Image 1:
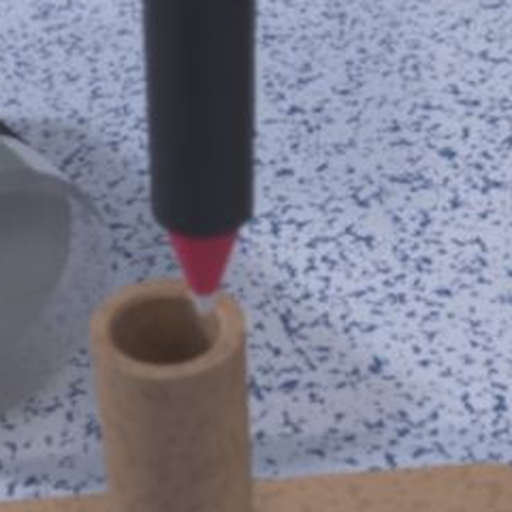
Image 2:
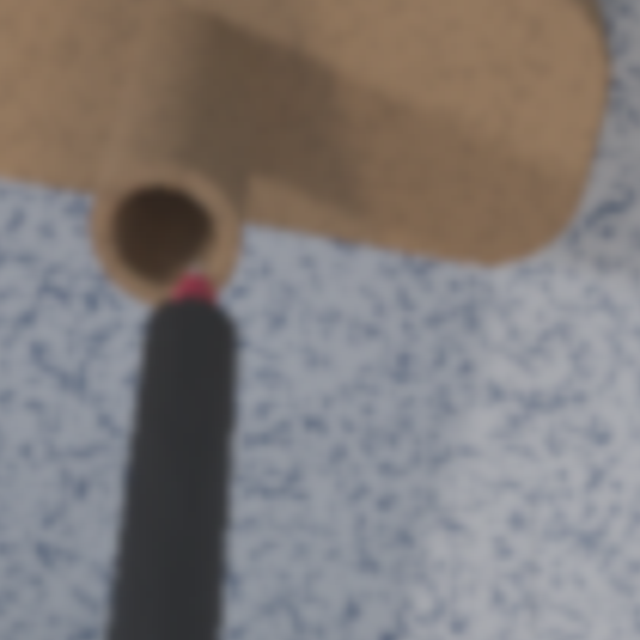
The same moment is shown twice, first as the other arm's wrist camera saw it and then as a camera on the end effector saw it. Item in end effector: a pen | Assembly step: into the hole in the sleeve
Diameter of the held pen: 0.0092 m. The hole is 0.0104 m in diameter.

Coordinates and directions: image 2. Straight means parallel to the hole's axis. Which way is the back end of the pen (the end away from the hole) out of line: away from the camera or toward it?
Away from the camera
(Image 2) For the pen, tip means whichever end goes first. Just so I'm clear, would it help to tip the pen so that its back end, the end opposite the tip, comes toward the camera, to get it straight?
Yes
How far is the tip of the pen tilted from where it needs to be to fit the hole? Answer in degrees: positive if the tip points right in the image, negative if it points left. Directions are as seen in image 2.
-2°
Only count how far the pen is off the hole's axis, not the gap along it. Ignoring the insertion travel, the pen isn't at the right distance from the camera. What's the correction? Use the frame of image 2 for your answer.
Bring it closer to the camera.
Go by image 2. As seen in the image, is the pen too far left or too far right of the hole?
Too far right
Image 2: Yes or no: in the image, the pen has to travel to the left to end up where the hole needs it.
Yes
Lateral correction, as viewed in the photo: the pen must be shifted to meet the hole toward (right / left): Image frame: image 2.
Left
